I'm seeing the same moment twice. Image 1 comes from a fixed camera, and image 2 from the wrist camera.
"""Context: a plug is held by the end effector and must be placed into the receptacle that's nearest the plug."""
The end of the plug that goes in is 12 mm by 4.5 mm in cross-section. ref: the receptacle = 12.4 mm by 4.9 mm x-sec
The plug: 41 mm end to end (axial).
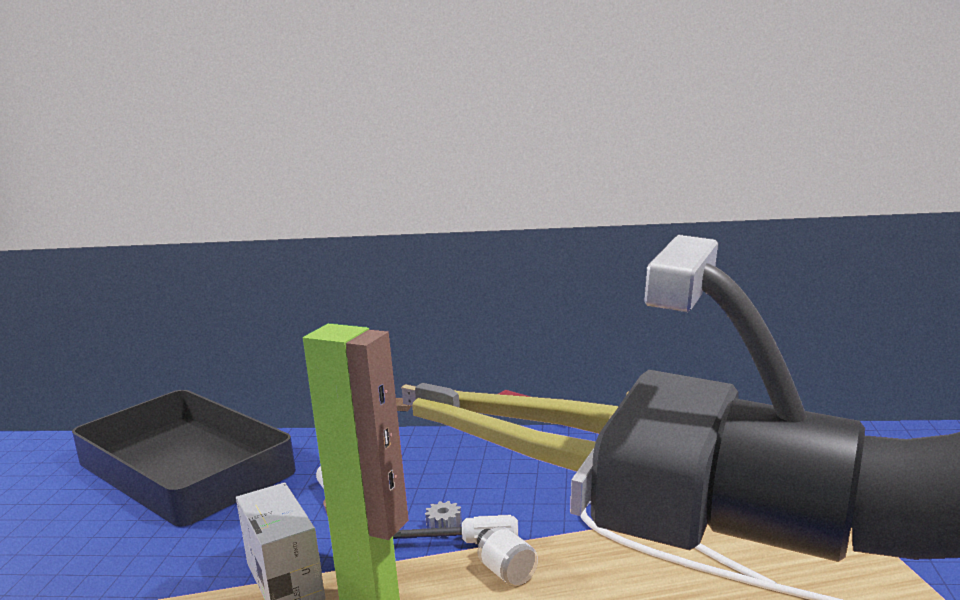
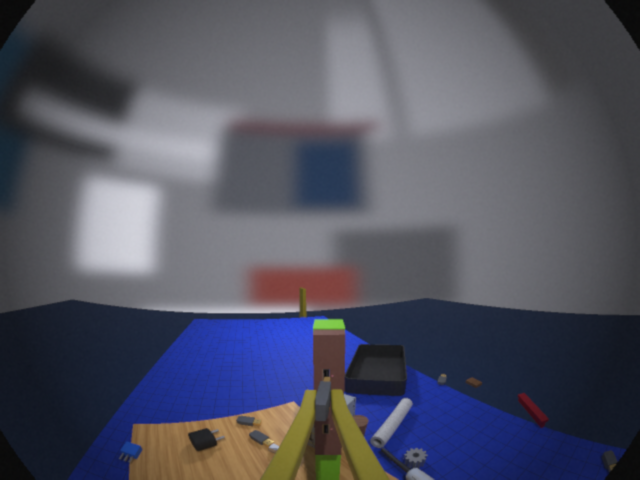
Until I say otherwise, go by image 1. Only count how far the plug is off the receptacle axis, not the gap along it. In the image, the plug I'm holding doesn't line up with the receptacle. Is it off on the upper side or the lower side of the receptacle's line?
upper
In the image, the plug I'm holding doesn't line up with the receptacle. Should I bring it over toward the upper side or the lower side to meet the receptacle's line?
lower
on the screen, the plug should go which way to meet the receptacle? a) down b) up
a
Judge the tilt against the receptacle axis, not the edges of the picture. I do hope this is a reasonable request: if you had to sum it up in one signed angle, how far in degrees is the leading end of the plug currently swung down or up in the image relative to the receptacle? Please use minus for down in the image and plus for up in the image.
+3°
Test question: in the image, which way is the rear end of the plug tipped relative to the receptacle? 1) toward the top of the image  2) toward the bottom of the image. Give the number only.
2
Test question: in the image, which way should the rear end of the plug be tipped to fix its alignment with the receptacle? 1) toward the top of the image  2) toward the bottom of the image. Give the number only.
1
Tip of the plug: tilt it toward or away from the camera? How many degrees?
Toward, 5°
